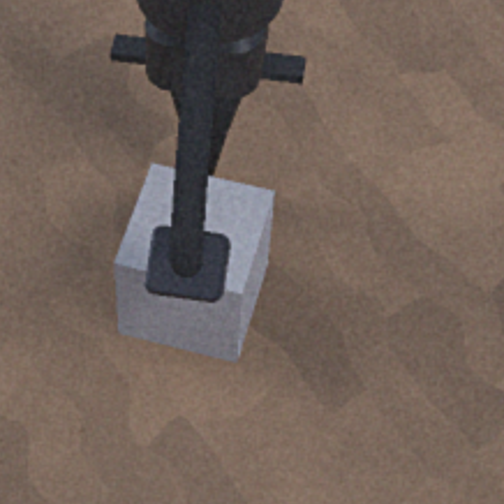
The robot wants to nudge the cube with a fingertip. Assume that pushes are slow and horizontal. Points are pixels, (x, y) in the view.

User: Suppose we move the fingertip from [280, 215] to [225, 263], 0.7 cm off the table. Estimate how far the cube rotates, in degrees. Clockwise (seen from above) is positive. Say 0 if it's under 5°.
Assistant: 0
